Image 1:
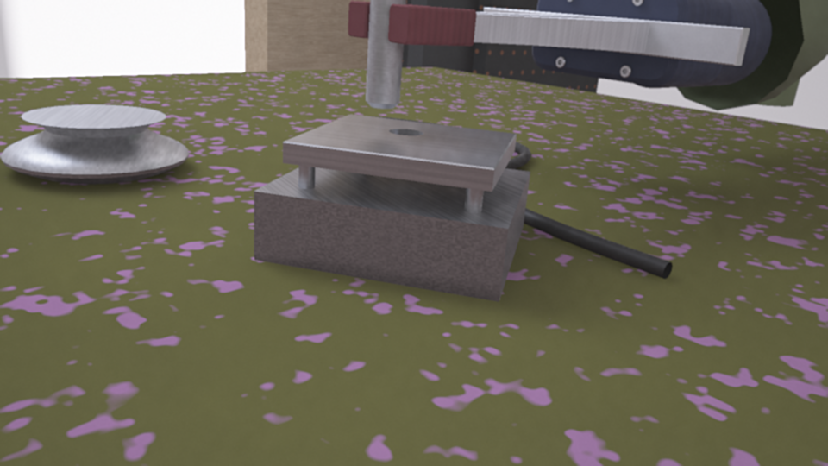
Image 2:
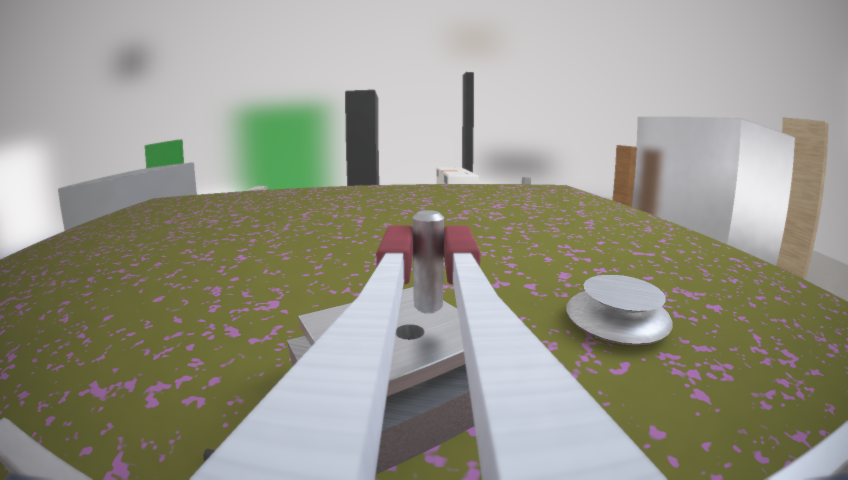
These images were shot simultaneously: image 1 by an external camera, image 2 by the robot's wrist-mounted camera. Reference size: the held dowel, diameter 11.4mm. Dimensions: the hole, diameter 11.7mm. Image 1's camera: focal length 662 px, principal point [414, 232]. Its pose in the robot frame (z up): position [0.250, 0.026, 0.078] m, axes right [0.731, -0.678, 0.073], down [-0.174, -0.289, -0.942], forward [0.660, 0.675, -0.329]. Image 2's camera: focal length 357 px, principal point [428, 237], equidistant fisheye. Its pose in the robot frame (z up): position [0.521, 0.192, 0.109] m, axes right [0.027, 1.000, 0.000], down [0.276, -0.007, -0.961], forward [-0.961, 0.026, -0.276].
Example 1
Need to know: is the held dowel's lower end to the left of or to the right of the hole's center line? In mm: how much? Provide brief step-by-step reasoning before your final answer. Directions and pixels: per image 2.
Tip at [428, 309], hole at [409, 331]
Gap along the axis ≈ 7.5 mm
Pushed straight in, it lands at [428, 325]
Its miss has a component of 18.9 px to the right
Scale that way ≈ 2.53 px/mm
Offset = 18.9 / 2.53 = 7.5 mm
=> Right, 7.5 mm
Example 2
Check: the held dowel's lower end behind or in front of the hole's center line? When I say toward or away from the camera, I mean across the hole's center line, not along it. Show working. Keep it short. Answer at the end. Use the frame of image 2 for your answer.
Image 2: tip at [428, 309], hole at [409, 331]
Image 1: tip at [382, 106], hole at [406, 132]
Let g be the gap along the axis, d the offset away from image 2's camera, and s the offset to the right in image 2
s ≈ 7.5 mm
In image 2 it looks 8.8 mm out along the axis: 0.86 g + 0.52 d - 0.02 s = 8.8
In image 1 it looks -8.6 mm across the axis (right is positive): -0.73 d - 0.68 s = -8.6
Solving: g = 7.5 mm, d = 4.8 mm
=> Behind
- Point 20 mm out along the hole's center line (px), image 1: [410, 71]
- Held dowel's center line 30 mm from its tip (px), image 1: [387, 12]
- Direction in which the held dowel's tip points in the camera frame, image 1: [-0.07, 0.94, 0.33]
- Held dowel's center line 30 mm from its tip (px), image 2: [428, 235]
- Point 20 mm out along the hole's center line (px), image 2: [408, 285]
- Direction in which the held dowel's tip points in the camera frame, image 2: [0.00, 0.96, 0.28]
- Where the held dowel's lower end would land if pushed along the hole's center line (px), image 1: [381, 129]
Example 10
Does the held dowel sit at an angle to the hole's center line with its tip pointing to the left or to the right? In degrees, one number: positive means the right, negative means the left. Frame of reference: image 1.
0
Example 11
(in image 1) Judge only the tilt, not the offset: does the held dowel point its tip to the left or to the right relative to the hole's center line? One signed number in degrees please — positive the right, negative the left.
0
